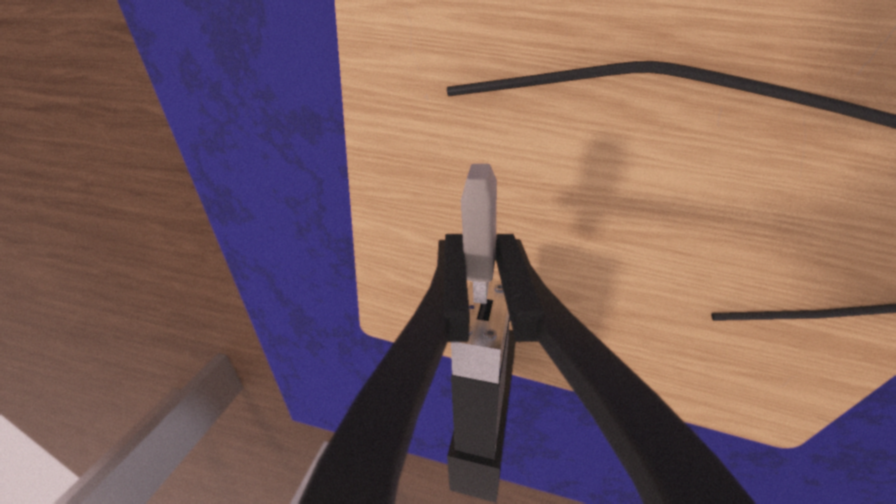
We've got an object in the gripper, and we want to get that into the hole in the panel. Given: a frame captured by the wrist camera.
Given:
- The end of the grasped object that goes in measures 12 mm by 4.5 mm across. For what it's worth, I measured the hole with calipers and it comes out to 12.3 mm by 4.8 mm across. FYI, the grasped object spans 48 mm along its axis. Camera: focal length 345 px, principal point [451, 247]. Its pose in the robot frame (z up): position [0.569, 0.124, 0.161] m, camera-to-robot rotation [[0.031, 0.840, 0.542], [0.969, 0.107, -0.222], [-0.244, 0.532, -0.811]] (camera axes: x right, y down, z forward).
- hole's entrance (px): [485, 309]
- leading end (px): [481, 291]
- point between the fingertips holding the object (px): [479, 245]
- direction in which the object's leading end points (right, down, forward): [0.07, 0.78, 0.62]
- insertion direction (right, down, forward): [0.03, 0.84, 0.54]
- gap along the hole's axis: 10.5 mm
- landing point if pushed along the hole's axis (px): [481, 312]
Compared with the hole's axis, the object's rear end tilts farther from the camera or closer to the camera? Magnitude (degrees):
closer, 5.6°
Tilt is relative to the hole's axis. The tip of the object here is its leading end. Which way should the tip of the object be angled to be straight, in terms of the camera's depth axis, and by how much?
Toward the camera, 5.6°
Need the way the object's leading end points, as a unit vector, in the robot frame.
[0.99, 0.01, -0.10]
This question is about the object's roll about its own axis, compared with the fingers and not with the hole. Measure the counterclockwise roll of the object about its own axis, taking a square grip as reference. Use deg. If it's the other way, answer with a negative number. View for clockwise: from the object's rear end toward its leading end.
-11.0
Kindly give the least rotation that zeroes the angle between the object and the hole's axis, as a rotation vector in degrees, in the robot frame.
[0, -6, -1]
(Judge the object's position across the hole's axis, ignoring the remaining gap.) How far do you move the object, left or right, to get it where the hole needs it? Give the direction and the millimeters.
1.5 mm right
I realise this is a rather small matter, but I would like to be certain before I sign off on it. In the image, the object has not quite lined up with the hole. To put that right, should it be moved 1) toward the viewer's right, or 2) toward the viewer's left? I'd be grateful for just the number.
1
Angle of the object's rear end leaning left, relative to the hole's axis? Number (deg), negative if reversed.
1.7
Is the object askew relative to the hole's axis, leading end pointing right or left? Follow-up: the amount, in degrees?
right, 1.7°
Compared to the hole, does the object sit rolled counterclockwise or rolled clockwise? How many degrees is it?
counterclockwise, 3.4°
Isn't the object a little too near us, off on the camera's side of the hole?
Yes
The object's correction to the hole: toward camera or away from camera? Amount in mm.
Away from camera, 1.8 mm.
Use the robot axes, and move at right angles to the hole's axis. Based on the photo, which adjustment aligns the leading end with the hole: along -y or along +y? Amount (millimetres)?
+y, 1.2 mm
